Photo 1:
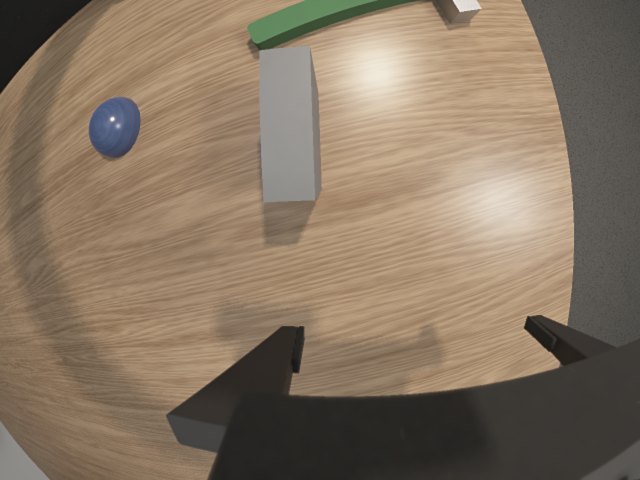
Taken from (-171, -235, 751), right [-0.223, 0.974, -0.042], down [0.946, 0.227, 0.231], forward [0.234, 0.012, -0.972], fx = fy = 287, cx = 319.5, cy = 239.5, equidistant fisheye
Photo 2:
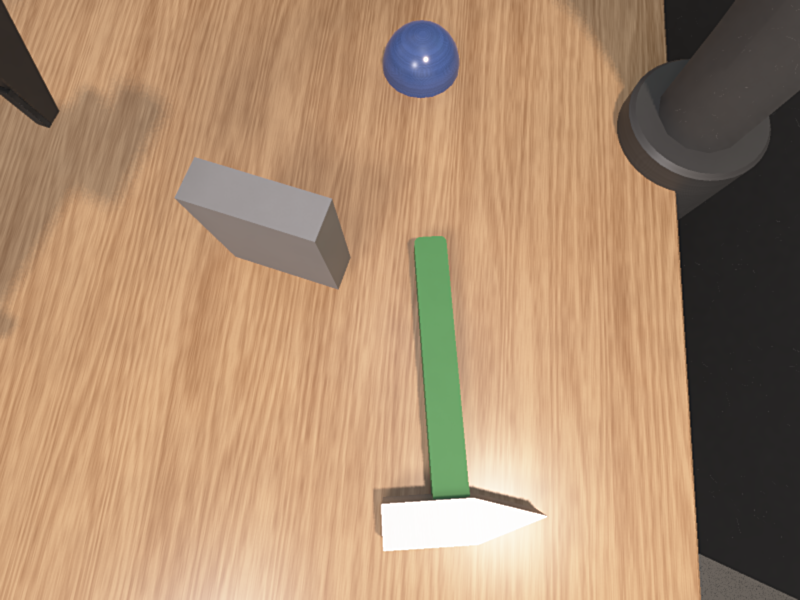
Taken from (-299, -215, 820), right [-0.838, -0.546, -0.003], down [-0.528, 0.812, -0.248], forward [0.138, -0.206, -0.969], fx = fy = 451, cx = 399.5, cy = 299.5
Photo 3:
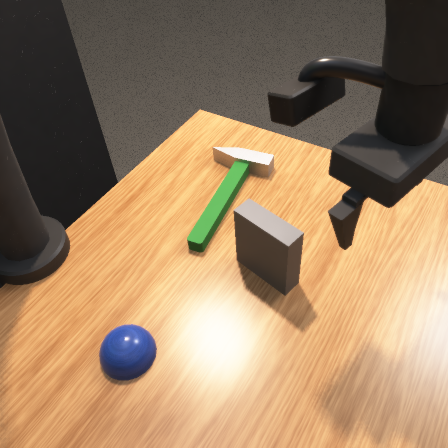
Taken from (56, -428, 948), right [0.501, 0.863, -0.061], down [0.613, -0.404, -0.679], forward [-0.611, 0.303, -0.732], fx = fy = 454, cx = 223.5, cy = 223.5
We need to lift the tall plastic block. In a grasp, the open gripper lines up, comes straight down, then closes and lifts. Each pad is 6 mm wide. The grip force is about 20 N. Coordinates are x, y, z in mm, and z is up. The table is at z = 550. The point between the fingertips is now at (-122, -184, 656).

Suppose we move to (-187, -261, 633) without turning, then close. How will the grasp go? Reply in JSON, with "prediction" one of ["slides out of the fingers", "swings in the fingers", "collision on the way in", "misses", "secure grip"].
{"prediction": "misses"}

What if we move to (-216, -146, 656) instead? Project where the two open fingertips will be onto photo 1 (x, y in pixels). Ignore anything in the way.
(466, 112) and (620, 152)

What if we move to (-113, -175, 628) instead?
(322, 321) and (501, 314)
